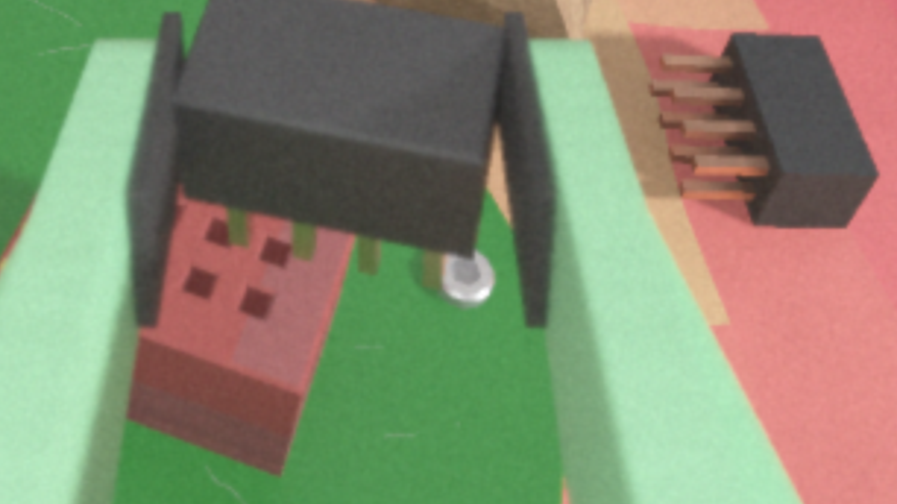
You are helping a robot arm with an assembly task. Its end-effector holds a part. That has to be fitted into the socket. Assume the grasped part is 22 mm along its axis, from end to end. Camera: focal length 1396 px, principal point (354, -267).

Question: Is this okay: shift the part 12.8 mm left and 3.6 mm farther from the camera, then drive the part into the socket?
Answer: Not yet. Tilt the part's top 8° right and 5° farther from the camera, pivoting on its bottom. Twist it 4° clockwise, as seen from its top. Then make that move, and guide it straight in.
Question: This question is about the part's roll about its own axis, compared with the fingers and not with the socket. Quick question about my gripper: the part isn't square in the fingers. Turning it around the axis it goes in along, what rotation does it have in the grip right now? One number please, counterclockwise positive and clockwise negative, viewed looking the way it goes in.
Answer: -13°
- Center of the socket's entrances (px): (182, 244)
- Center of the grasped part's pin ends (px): (344, 228)
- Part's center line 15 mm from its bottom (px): (343, 119)
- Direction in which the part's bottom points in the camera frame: [0.00, 0.76, 0.66]
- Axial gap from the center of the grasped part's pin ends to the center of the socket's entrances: 12.2 mm
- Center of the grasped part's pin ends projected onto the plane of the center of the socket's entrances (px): (323, 311)
